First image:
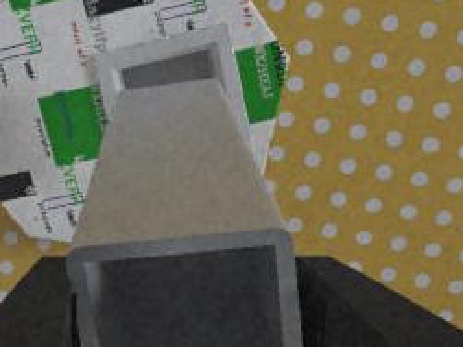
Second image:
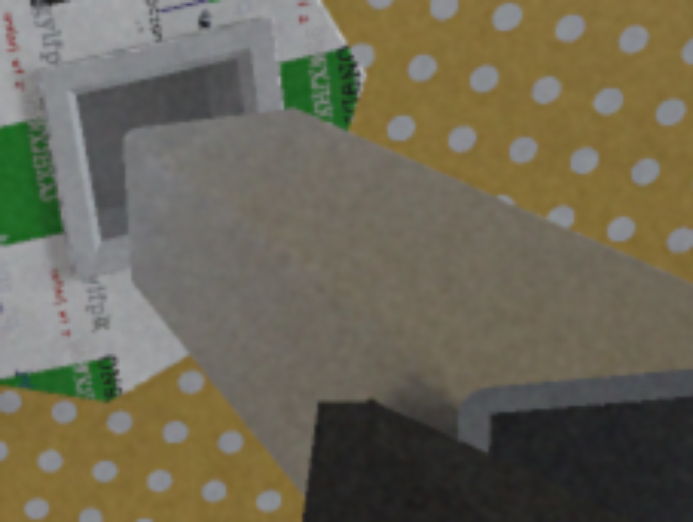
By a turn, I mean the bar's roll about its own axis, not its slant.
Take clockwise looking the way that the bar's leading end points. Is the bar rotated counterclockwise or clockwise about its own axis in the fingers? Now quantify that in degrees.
Counterclockwise, 9°
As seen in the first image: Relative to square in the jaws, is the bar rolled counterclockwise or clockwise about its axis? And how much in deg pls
Counterclockwise, 9°
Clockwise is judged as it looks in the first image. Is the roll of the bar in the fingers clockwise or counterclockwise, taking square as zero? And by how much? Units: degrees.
Counterclockwise, 9°
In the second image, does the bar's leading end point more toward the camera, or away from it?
Away
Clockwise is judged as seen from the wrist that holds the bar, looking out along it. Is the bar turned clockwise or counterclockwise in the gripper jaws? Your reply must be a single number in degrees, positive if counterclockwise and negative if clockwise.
9
